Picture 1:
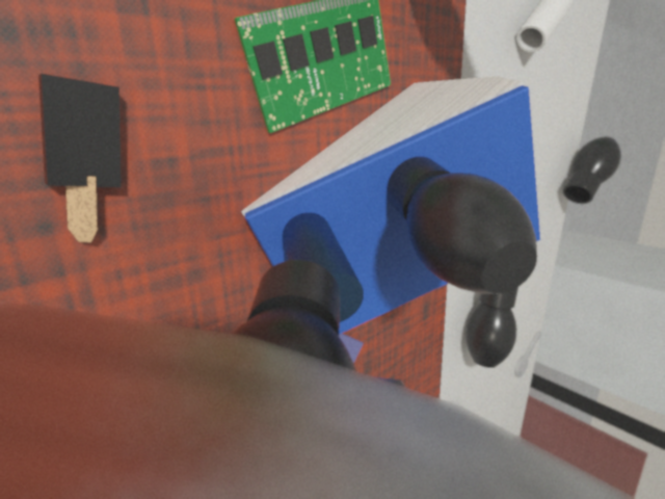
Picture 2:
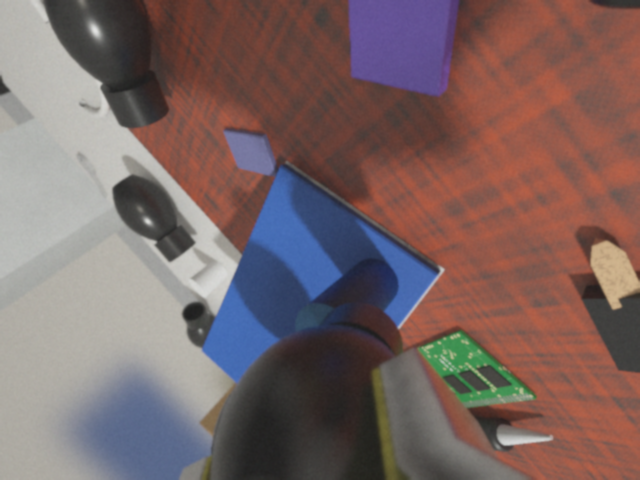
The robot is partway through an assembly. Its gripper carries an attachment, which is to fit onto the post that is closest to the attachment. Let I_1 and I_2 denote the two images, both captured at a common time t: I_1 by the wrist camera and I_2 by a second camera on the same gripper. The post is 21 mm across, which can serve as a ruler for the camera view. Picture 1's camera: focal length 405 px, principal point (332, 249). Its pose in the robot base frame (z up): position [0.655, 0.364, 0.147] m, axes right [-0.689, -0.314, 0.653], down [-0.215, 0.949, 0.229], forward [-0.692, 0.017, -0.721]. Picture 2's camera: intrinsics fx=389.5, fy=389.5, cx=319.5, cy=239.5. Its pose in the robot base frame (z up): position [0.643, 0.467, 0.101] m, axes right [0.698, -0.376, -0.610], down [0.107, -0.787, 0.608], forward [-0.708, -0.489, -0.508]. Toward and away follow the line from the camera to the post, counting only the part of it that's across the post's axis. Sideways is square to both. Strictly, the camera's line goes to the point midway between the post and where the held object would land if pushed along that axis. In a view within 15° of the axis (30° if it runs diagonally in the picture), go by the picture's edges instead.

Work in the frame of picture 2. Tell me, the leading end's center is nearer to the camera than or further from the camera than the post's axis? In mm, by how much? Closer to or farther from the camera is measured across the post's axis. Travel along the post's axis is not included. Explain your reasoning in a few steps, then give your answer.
Picture 2: leading end at (359, 344), post at (323, 334)
Picture 1: leading end at (299, 294), post at (333, 299)
Let g be the gap along the axis, d the offset away from picture 2's camera, and s the offset to the right in picture 2
s ≈ 9.9 mm
In picture 2 it looks -5.3 mm out along the axis: 0.65 g + 0.76 d - 0.05 s = -5.3
In picture 1 it looks -9.0 mm across the axis (right is positive): 1.0 d + 0.04 s = -9.0
Solving: g = 3.6 mm, d = -9.4 mm
Final answer: Nearer, 9.4 mm
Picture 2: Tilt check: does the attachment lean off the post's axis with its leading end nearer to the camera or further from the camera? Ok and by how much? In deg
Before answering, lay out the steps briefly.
Leading end at (359, 344)
50 mm back along its center line: (312, 456)
If it were straight, that would be at (255, 478)
The difference has a component of 46.4 px nearer to the camera
At about 3.5 px/mm, that's 46.4 / 3.5 = 13.3 mm
Its tail end leans asin(13.3 / 50) = 15° that way, so its leading end points further from the camera
Final answer: Further, 15 degrees
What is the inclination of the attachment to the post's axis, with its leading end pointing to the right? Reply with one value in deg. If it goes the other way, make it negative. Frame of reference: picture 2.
-5
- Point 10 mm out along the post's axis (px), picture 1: (341, 319)
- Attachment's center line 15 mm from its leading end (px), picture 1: (293, 326)
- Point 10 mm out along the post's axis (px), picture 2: (308, 350)
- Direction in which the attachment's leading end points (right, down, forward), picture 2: [0.25, -0.12, 0.96]
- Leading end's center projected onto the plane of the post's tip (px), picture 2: (363, 338)
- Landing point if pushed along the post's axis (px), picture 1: (297, 287)
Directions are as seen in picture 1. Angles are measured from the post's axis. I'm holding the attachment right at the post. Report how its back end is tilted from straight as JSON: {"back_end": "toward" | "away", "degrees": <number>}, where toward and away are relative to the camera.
{"back_end": "toward", "degrees": 5}
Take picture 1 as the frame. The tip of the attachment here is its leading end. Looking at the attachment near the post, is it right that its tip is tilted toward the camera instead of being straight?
No
